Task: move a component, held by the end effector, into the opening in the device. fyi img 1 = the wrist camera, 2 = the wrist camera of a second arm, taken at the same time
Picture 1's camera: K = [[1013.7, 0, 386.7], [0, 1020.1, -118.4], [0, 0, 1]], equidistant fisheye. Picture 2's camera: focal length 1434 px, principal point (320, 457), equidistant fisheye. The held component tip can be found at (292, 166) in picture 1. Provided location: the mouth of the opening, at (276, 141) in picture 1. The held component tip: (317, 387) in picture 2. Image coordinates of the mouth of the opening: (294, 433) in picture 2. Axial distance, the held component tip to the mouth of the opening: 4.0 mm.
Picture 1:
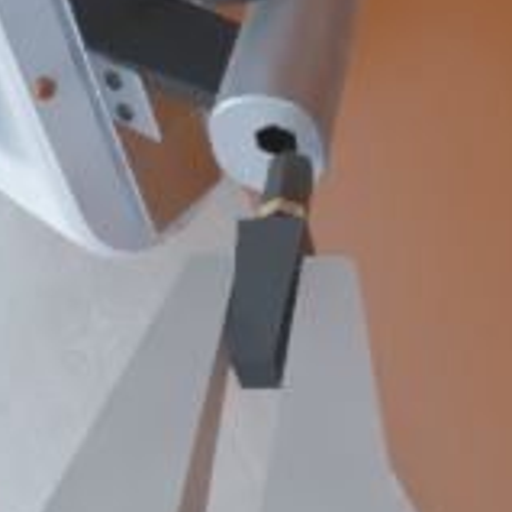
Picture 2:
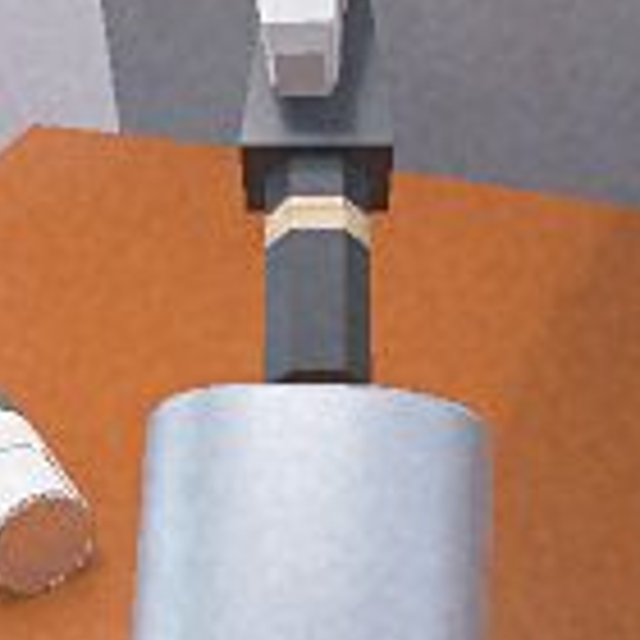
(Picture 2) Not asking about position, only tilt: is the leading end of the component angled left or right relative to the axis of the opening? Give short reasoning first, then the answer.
Leading end at (317, 387)
20 mm back along its center line: (316, 117)
If it were straight, that would be at (331, 108)
The difference has a component of 14.8 px left
At about 14.63 px/mm, that's 14.8 / 14.63 = 1.0 mm
Its back end leans asin(1.0 / 20) = 3° that way, so its leading end points right
Answer: right
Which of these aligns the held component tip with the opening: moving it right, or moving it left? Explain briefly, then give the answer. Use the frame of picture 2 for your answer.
Leading end at (317, 387), opening at (294, 433)
Gap along the axis ≈ 4.0 mm
Pushed straight in, it lands at (314, 447)
Its miss has a component of 21.0 px right
Scale that way ≈ 16.31 px/mm
Offset = 21.0 / 16.31 = 1.3 mm
Answer: left
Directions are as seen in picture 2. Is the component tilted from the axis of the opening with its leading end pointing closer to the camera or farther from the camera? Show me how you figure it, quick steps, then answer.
Leading end at (317, 387)
20 mm back along its center line: (316, 117)
If it were straight, that would be at (331, 108)
The difference has a component of 9.3 px farther from the camera
At about 6.97 px/mm, that's 9.3 / 6.97 = 1.3 mm
Its back end leans asin(1.3 / 20) = 4° that way, so its leading end points closer to the camera
Answer: closer
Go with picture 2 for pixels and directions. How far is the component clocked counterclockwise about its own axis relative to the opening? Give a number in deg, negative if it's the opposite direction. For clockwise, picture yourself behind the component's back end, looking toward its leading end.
4
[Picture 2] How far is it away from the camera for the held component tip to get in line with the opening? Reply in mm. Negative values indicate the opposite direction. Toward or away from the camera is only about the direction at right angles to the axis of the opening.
-2.9
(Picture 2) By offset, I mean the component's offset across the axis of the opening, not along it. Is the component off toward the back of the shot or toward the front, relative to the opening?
Toward the back
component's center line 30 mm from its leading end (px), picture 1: (263, 331)
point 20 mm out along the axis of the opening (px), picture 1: (248, 246)
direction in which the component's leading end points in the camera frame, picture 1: [0.05, -0.46, 0.89]
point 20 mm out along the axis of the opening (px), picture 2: (310, 138)
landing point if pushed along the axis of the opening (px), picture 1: (297, 147)
